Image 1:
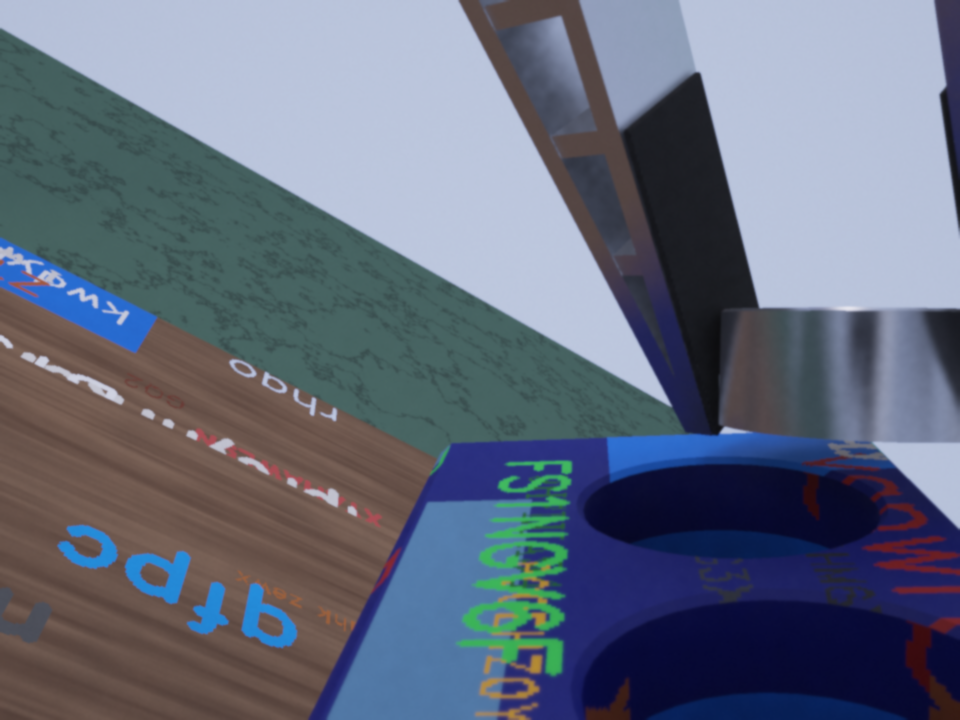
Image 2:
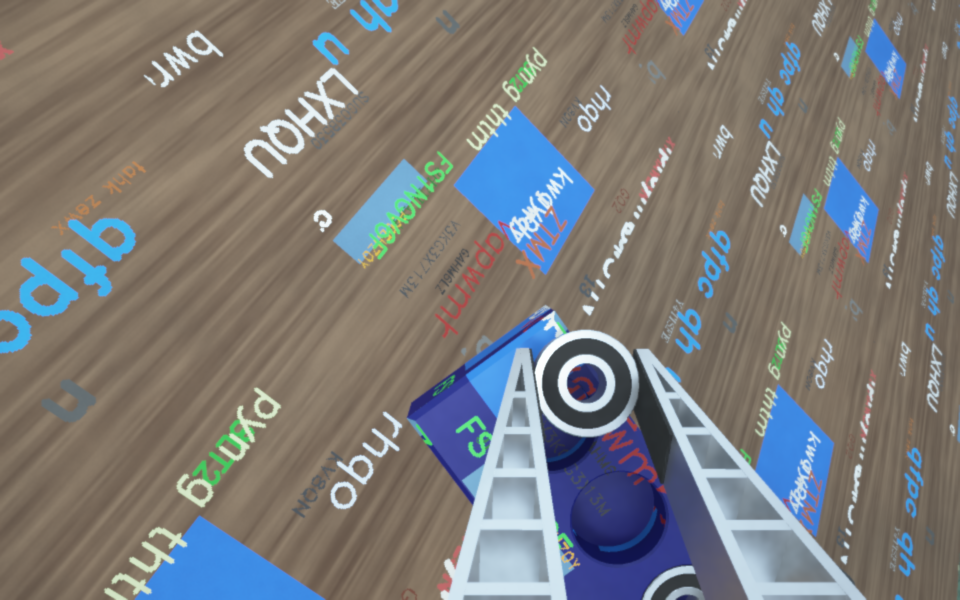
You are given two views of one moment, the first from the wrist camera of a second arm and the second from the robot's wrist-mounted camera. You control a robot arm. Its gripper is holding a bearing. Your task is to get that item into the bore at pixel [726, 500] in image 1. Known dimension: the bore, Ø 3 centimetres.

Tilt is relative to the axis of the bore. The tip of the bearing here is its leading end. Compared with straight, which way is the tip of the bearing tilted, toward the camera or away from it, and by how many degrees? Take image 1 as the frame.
Toward the camera, 10°
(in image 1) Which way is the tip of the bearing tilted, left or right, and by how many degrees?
Left, 2 degrees
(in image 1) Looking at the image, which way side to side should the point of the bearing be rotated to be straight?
Right
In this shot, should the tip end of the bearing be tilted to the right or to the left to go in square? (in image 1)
It should be tilted to the right.
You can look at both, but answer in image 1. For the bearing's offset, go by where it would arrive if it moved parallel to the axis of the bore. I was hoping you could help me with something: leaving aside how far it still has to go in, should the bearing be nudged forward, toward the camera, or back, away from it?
forward
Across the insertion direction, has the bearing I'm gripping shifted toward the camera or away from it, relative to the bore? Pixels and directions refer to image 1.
It has shifted away from the camera.
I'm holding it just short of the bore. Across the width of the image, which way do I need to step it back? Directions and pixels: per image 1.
To the left.
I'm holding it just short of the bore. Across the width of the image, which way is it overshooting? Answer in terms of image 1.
To the right.
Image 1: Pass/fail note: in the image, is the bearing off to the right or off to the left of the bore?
Off to the right
